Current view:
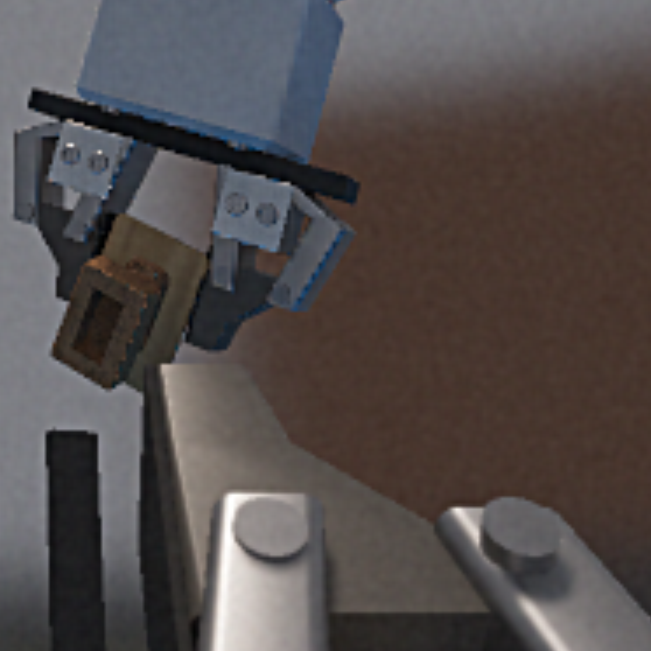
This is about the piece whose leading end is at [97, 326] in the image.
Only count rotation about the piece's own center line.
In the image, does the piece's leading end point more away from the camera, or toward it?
toward
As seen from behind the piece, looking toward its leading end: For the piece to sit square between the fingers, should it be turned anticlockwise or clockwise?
clockwise
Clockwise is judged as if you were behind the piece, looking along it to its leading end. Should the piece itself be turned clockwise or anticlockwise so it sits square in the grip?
clockwise
